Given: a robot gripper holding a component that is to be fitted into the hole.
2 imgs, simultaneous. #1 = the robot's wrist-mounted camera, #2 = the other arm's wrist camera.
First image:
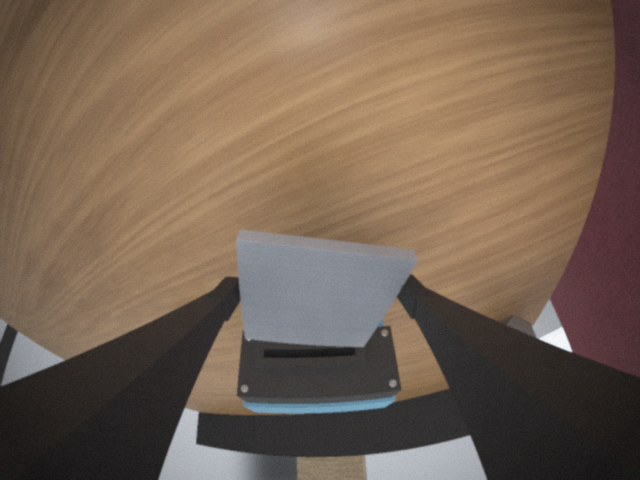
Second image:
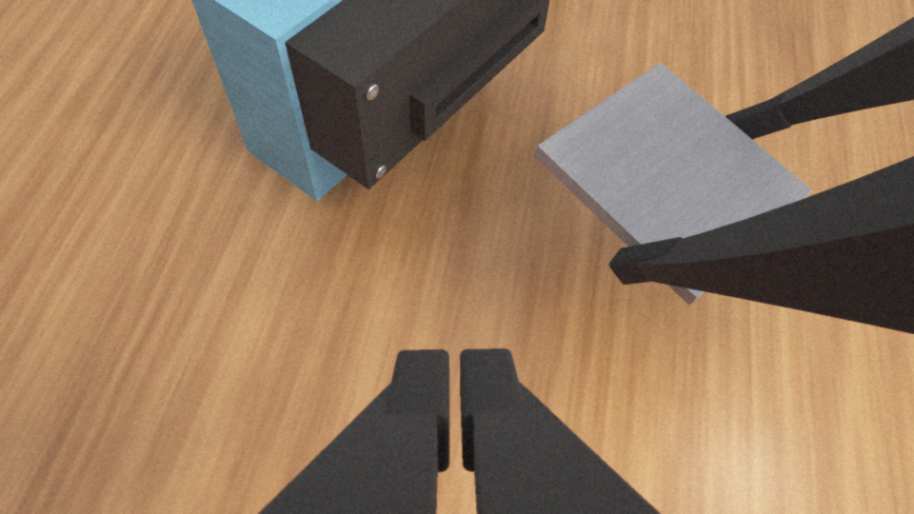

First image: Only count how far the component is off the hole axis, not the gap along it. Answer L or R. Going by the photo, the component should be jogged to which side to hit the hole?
R
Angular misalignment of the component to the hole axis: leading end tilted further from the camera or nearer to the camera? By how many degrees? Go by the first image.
Nearer, 4°
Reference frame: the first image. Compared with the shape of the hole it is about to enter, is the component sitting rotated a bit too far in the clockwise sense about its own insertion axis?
Yes
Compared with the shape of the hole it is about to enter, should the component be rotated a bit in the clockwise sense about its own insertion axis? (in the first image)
No
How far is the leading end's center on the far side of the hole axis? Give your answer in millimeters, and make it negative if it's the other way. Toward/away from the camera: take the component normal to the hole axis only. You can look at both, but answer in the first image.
-8
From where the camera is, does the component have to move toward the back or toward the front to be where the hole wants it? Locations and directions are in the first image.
back
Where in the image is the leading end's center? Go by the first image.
(305, 340)
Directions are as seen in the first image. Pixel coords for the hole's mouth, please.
(309, 352)
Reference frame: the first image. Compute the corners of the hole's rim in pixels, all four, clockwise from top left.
(264, 348), (355, 346), (356, 354), (263, 357)
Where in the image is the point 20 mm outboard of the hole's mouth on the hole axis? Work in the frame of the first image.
(308, 342)
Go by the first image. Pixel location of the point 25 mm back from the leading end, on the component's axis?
(313, 313)
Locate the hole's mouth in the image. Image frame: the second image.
(490, 64)
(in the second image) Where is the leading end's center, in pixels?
(599, 106)
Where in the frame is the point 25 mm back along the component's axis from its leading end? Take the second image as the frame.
(656, 157)
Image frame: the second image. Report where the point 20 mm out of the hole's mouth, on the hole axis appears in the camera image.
(536, 91)
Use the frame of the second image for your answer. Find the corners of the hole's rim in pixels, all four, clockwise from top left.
(436, 106), (540, 13), (537, 26), (436, 119)
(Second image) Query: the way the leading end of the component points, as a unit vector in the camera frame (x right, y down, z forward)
[-0.65, -0.70, 0.28]
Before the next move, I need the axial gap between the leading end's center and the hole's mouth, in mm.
43 mm
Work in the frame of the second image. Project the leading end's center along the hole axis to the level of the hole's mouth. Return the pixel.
(492, 45)
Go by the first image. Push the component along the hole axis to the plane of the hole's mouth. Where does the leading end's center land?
(309, 364)
